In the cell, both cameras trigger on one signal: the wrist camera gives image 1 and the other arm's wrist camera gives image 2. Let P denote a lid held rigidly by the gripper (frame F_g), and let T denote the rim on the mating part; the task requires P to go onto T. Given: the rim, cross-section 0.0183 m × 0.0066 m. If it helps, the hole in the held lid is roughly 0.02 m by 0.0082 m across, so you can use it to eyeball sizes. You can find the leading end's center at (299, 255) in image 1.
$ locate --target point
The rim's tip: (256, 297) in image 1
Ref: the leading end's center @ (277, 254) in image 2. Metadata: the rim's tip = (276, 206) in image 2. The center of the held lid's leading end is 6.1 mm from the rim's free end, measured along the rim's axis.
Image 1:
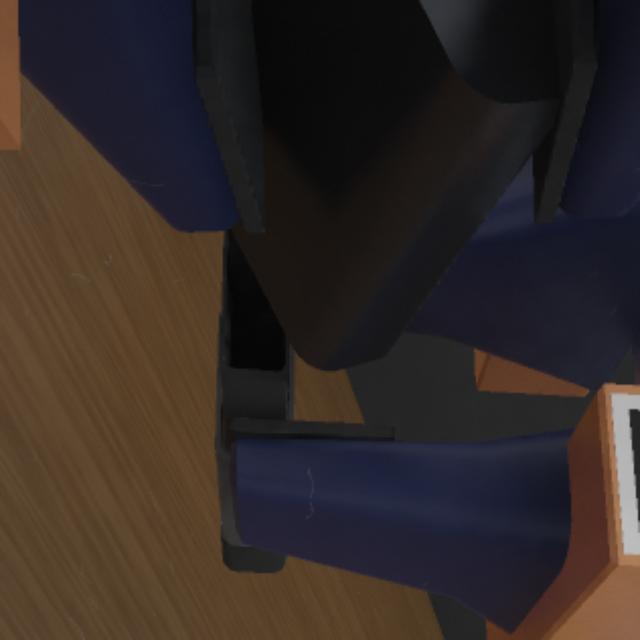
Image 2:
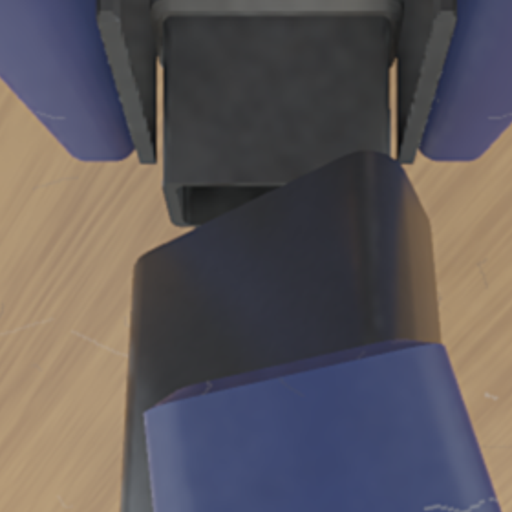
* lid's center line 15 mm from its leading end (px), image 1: (363, 125)
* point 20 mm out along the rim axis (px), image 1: (256, 115)
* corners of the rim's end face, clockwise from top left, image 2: (160, 182), (393, 182), (381, 227), (171, 227)
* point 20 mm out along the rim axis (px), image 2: (276, 444)
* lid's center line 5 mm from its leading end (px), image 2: (277, 307)
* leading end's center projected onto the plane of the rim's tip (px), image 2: (277, 177)
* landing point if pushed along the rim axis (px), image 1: (296, 301)
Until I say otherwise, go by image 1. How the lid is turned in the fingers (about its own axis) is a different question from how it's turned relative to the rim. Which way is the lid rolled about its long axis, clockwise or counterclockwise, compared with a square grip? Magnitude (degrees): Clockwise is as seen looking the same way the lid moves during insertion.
29.4° counterclockwise
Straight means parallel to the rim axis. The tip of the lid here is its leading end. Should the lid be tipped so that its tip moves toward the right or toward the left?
Its tip should move toward the right.
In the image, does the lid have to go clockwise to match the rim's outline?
Yes.
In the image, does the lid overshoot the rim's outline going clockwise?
No.
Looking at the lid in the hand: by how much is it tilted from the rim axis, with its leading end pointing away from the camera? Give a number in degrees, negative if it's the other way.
0.4
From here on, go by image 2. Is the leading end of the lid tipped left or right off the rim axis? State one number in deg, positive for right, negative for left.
-0.7
